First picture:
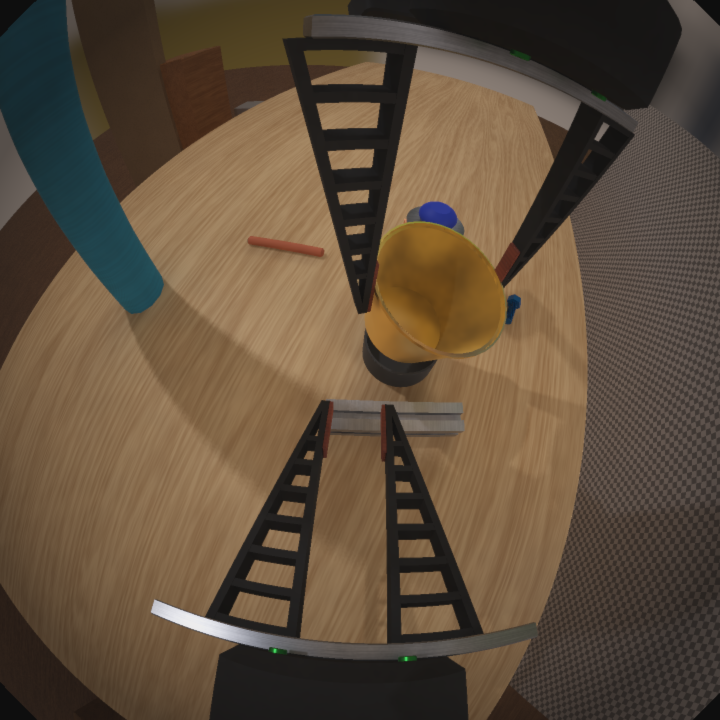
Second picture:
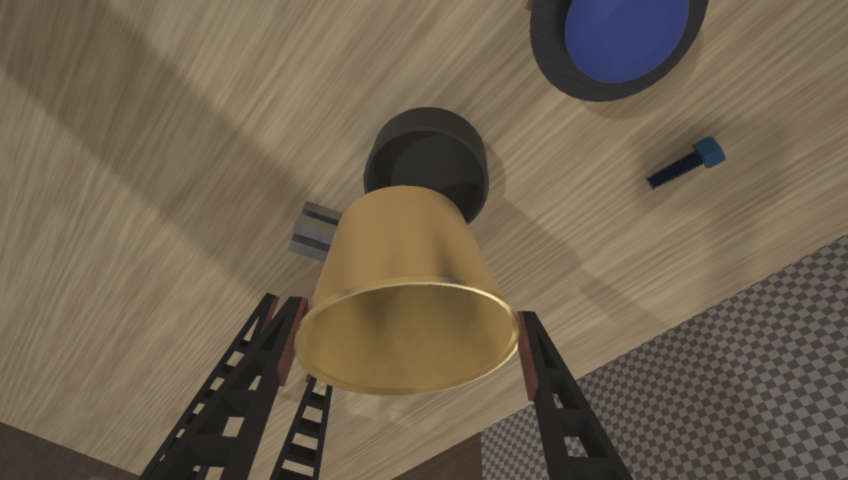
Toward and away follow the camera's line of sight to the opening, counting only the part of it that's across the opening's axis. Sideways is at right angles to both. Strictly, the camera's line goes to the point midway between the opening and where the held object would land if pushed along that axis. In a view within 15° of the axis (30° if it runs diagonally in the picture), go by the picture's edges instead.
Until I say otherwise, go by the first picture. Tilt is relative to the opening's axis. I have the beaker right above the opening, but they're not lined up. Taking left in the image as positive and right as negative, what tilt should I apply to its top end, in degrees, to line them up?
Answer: 14°
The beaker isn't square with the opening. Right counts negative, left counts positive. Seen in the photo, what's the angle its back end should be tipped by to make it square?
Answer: 14°
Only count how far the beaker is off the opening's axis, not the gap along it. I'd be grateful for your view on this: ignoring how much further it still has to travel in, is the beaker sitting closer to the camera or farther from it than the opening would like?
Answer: closer
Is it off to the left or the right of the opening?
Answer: left
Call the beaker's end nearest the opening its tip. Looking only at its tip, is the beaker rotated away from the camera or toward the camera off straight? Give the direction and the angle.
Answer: Away from the camera, 4°
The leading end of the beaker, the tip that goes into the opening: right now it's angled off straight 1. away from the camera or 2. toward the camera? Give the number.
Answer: 1
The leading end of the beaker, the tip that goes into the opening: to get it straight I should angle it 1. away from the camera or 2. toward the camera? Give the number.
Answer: 2
